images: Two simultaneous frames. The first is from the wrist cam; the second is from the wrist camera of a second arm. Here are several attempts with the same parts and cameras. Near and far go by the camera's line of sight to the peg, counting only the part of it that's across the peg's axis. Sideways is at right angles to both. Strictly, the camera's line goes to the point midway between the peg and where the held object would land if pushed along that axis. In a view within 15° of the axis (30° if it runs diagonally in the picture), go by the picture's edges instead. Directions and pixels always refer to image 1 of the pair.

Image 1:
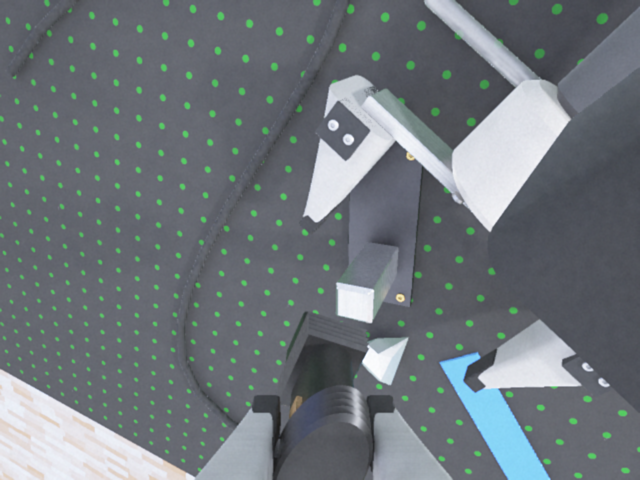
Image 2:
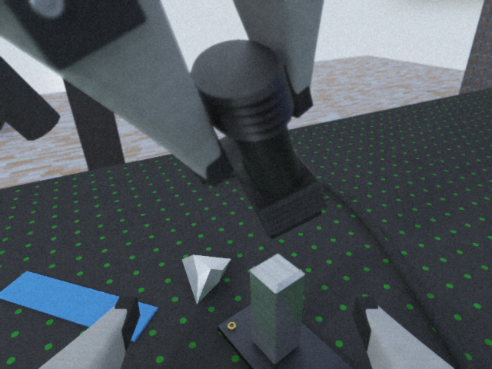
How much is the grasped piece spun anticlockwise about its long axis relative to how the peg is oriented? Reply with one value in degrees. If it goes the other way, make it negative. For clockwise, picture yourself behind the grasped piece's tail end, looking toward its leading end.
-21
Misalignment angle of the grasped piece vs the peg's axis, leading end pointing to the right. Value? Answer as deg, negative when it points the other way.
-19
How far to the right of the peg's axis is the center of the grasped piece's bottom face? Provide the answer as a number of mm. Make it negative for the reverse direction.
-3.1
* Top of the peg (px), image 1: (352, 305)
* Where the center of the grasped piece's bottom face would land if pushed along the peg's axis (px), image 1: (346, 302)

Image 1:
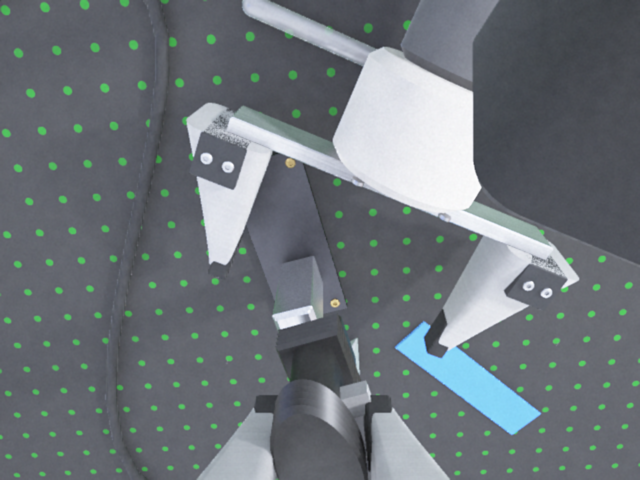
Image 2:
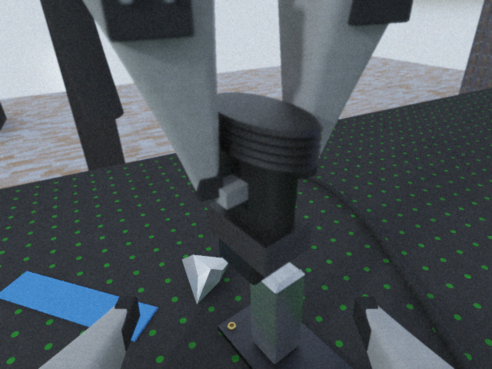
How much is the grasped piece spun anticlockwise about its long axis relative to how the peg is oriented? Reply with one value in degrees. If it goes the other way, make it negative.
2
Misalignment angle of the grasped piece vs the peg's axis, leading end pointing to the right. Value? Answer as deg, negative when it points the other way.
0
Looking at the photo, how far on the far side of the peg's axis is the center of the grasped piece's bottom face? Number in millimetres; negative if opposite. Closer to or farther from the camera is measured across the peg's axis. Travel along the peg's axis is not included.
-1.9
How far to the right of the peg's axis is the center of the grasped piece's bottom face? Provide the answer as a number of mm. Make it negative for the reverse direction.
10.2
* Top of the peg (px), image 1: (297, 330)
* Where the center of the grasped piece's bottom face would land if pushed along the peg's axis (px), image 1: (322, 327)

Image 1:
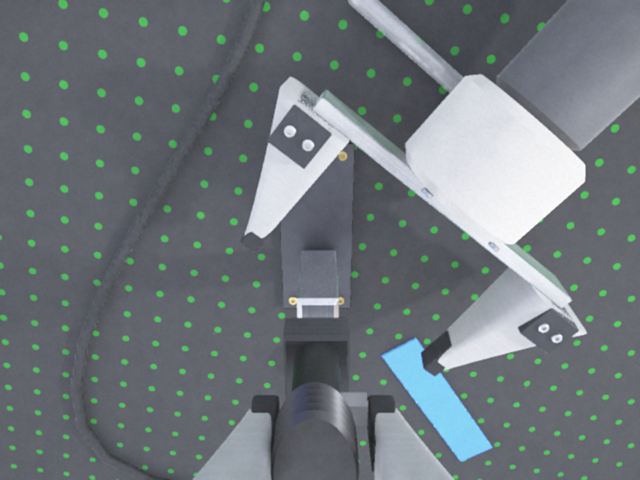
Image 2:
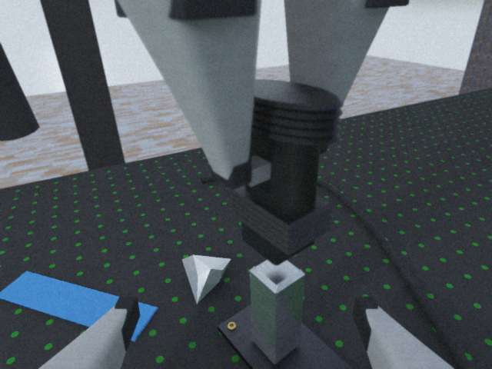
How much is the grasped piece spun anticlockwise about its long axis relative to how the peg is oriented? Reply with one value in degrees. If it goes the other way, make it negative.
0
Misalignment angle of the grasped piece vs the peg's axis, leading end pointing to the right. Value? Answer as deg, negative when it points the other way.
0
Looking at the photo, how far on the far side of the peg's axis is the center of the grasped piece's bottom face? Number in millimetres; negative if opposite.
0.0
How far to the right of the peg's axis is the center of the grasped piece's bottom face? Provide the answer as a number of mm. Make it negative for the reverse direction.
0.0
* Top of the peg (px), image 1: (317, 318)
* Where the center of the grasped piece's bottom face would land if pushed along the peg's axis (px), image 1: (317, 318)

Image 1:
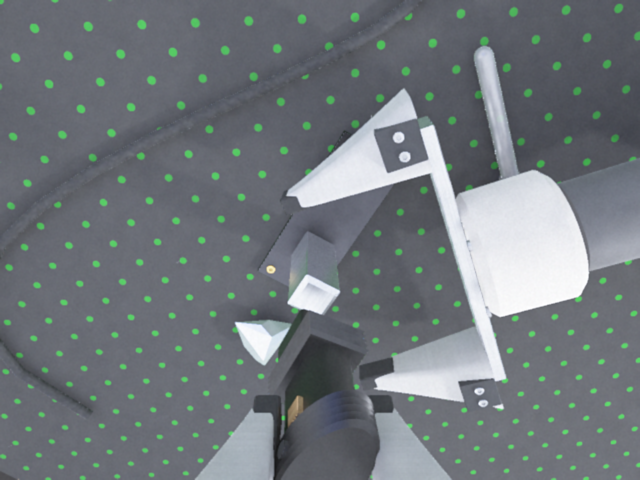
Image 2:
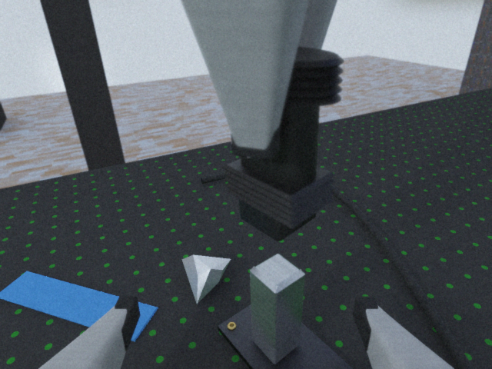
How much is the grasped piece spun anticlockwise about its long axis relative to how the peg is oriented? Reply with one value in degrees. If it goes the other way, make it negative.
4
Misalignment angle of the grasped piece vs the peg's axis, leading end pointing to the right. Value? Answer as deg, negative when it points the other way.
-2
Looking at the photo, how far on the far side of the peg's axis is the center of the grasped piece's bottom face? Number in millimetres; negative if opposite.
0.2
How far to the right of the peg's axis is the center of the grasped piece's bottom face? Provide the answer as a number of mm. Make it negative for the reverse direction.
0.0
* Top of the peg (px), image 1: (313, 300)
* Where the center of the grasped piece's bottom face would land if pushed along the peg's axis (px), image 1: (313, 300)
